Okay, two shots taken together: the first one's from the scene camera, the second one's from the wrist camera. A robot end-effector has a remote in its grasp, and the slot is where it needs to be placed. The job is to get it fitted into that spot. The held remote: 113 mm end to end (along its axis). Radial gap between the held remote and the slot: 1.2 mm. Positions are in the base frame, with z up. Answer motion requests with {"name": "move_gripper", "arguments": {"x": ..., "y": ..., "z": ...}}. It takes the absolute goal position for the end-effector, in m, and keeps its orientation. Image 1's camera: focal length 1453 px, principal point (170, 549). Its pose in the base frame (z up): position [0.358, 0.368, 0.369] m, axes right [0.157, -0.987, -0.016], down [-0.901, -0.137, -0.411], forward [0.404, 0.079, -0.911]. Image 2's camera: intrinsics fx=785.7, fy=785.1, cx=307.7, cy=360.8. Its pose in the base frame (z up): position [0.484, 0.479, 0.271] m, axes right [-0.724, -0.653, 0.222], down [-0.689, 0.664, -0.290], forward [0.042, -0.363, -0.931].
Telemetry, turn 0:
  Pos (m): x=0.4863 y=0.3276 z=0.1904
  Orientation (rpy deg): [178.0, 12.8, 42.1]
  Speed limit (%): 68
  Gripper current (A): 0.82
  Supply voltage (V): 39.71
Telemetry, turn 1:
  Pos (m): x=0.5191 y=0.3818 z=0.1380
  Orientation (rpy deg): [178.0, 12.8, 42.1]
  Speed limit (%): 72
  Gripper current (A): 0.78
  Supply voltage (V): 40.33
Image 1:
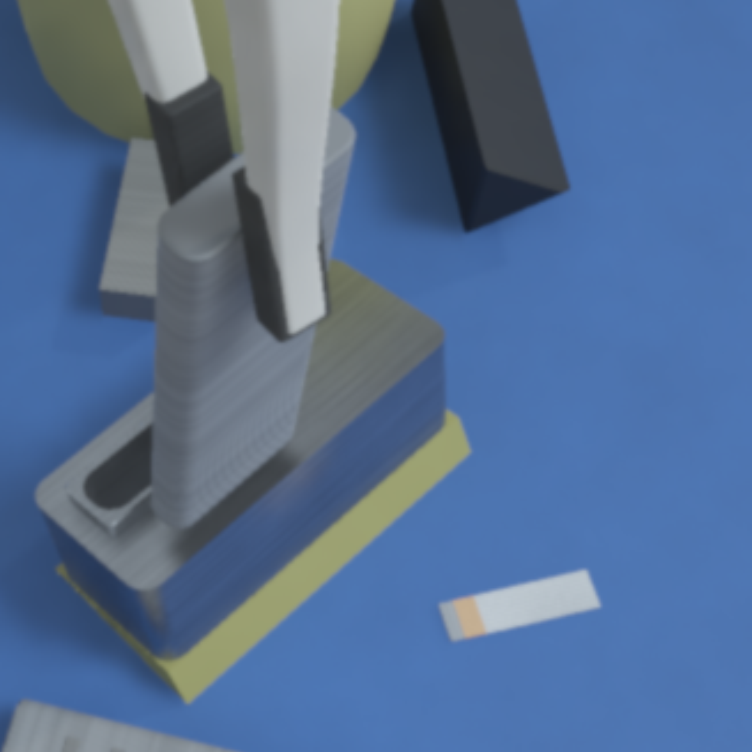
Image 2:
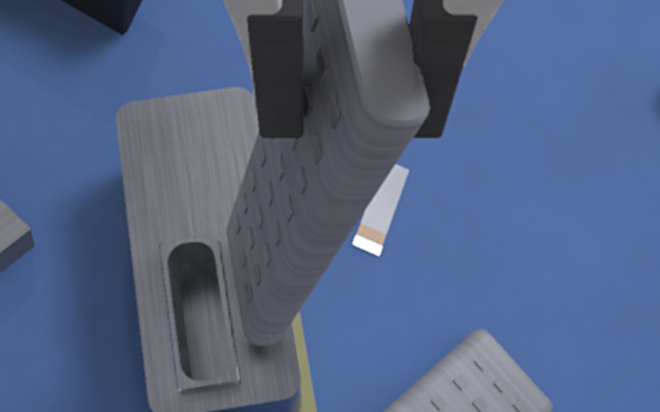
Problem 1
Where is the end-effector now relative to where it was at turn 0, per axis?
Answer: x=0.0328 y=0.0542 z=-0.0524
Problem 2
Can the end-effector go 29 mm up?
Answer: {"name": "move_gripper", "arguments": {"x": 0.5191, "y": 0.3818, "z": 0.1670}}
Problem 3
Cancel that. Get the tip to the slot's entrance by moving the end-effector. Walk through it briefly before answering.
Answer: Now at x=0.5191 y=0.3818 z=0.1380
Move by x=0.0061 y=0.0173 z=-0.0059
x: 0.5191 + 0.0061 = 0.5252
y: 0.3818 + 0.0173 = 0.3991
z: 0.1380 - 0.0059 = 0.1321
Answer: {"name": "move_gripper", "arguments": {"x": 0.5252, "y": 0.3991, "z": 0.1321}}
